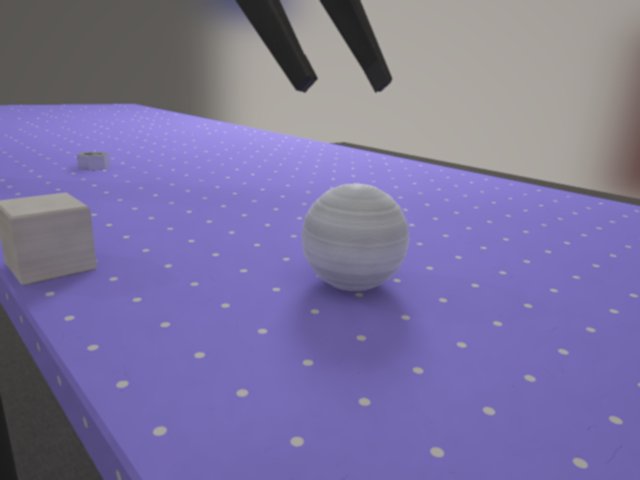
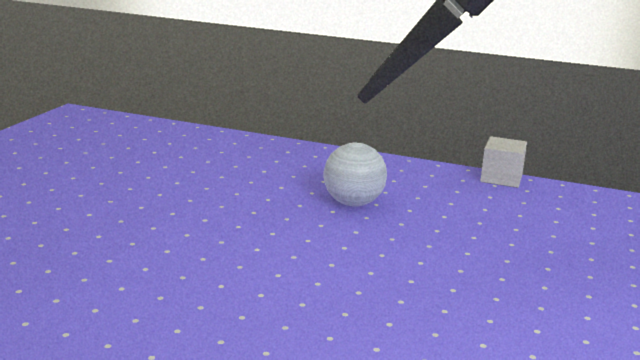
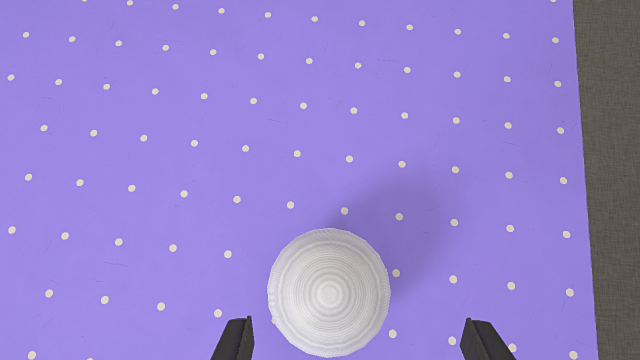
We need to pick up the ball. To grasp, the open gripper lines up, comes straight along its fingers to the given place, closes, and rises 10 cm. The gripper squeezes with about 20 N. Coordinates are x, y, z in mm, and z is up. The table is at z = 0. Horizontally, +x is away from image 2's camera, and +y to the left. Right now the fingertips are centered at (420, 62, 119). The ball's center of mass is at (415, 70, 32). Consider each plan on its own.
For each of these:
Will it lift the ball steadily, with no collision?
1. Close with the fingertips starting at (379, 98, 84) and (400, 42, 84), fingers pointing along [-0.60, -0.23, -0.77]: No.
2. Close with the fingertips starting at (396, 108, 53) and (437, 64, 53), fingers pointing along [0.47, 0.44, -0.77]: No.
